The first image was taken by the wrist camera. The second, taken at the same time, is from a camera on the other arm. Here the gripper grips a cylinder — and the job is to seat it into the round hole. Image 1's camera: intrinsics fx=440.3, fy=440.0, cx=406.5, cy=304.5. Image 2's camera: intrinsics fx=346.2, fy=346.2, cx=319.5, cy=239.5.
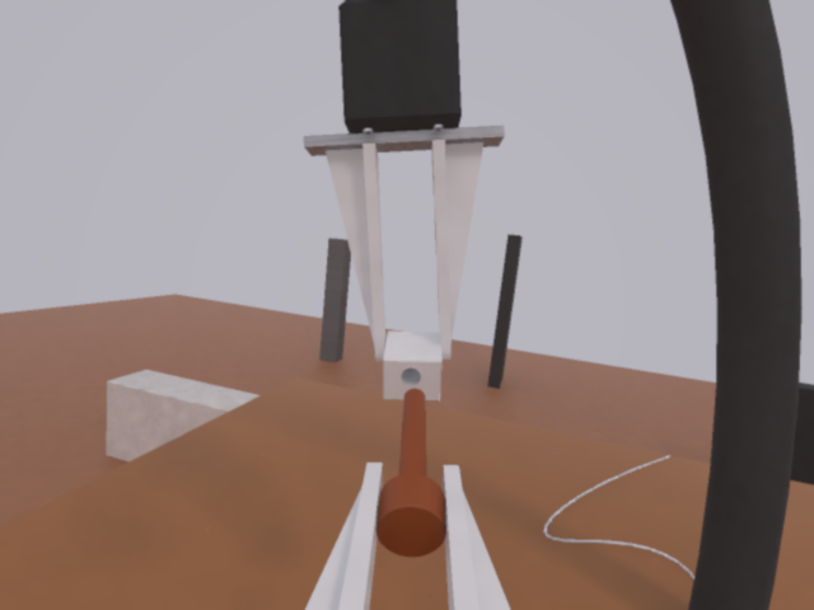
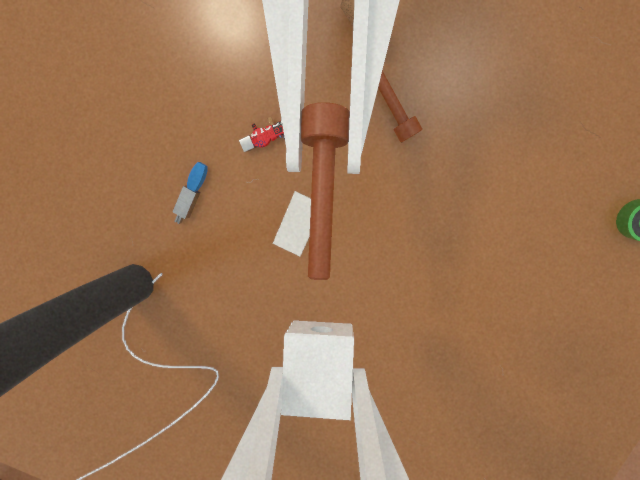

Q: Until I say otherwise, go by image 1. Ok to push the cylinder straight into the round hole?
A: Not yet. Shift the cylinder 2.0 mm to the left and 2.8 mm away from the viewer. Then slide it straight in.
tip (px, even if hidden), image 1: [414, 396]
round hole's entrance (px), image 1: [411, 376]
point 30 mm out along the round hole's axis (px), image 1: [409, 413]
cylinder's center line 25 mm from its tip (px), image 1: [413, 433]
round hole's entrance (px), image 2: [321, 329]
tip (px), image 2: [318, 279]
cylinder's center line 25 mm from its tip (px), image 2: [321, 218]
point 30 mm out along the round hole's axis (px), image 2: [324, 258]
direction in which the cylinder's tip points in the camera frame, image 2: [-0.04, 1.00, 0.00]
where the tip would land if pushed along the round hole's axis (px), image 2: [316, 330]
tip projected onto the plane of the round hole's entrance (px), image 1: [415, 371]
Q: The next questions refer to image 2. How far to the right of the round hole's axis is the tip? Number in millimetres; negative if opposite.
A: -2.2
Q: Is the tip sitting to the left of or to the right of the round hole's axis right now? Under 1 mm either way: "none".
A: left
